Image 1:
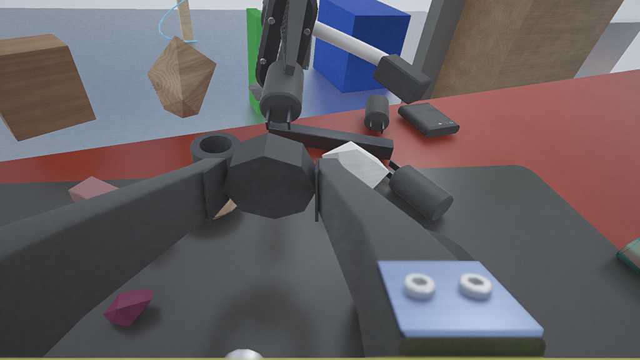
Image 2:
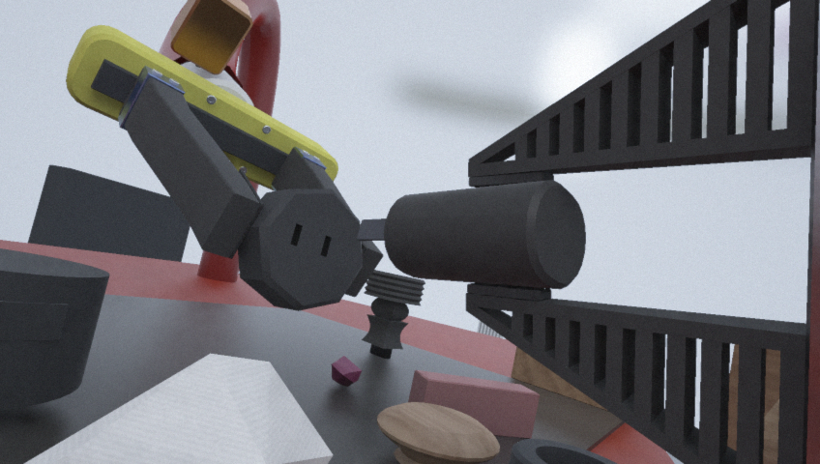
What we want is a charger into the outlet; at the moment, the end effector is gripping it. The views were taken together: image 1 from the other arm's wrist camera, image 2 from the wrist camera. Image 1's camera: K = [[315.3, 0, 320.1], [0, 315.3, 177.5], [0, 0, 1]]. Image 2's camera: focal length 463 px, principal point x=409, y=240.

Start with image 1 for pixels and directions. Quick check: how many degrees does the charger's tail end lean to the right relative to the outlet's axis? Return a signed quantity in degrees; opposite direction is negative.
0
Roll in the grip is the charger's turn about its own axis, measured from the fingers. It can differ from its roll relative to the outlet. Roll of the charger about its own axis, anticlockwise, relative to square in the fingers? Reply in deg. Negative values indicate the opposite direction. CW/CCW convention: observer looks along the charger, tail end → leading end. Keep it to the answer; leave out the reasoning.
-19
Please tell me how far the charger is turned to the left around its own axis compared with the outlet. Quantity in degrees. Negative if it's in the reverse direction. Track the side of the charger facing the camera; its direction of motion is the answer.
1
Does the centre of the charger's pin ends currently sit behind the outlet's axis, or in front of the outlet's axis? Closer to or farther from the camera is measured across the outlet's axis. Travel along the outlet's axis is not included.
in front
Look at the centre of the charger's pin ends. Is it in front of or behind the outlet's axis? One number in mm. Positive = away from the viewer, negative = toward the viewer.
-1.5
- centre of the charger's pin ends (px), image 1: x=277, y=126
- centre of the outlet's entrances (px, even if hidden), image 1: x=280, y=162
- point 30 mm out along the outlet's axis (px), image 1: x=284, y=127
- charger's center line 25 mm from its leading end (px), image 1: x=281, y=102
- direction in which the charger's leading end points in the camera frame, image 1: [0.00, 0.72, -0.70]
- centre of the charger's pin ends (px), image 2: x=375, y=237
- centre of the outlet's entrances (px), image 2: x=311, y=240
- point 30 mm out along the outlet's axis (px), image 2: x=367, y=240
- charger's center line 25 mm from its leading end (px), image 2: x=435, y=236
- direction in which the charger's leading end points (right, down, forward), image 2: [-0.71, 0.00, 0.70]
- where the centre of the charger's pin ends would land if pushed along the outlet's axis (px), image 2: x=321, y=237
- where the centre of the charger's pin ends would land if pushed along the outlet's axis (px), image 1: x=272, y=159
